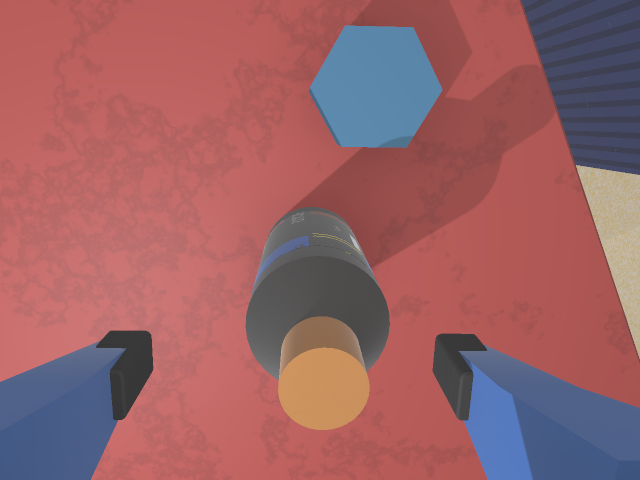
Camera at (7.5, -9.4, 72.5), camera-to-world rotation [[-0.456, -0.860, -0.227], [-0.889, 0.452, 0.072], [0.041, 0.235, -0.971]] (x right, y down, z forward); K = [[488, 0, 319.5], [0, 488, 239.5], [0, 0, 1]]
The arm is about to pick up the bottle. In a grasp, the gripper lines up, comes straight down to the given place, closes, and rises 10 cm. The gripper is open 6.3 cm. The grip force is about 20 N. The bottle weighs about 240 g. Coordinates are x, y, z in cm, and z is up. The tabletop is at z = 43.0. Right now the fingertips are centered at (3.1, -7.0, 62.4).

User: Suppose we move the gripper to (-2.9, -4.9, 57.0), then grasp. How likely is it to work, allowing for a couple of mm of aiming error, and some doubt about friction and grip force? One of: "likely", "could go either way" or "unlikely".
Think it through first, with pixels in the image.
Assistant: Open fingertips: (234, 443) and (407, 443)
Their height above the table: 14.0 cm
Way in: clear.
Between the pads: nothing. They close 1.6 cm to the side of it.
Answer: unlikely

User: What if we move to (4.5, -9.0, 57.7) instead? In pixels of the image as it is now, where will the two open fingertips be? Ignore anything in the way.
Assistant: (230, 215) and (433, 220)

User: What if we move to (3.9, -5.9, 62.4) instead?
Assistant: (90, 341) and (375, 344)

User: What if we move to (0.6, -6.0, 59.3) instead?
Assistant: (199, 385) and (409, 386)
